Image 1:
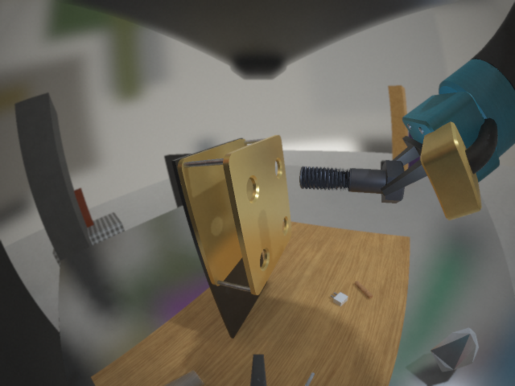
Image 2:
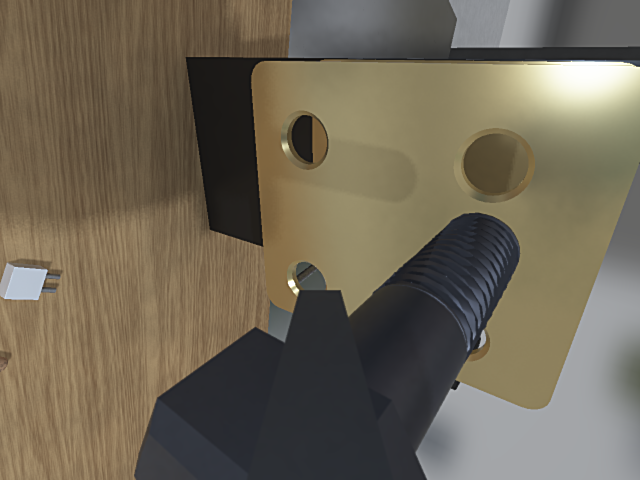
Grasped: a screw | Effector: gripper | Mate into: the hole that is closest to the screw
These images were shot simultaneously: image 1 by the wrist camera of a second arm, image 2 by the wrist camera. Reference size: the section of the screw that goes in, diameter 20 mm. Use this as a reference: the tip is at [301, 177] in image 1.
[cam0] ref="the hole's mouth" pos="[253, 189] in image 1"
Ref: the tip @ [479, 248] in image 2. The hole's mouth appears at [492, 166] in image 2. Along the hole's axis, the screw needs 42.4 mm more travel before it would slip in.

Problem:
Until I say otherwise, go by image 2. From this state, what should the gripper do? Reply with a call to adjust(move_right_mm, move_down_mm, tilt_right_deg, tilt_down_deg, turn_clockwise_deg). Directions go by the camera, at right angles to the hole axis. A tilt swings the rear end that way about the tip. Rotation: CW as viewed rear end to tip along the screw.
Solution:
adjust(-6.8, -10.4, 4, 0, 0)
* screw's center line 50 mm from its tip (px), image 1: [360, 180]
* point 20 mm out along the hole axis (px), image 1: [274, 189]
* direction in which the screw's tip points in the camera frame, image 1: [-0.91, -0.06, 0.40]
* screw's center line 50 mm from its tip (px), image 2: [388, 362]
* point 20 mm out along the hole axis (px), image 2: [478, 182]
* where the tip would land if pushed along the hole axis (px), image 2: [507, 199]
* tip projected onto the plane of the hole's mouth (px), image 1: [256, 178]
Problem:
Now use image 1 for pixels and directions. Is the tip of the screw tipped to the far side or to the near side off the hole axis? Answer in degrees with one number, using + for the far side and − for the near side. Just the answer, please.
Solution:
-1
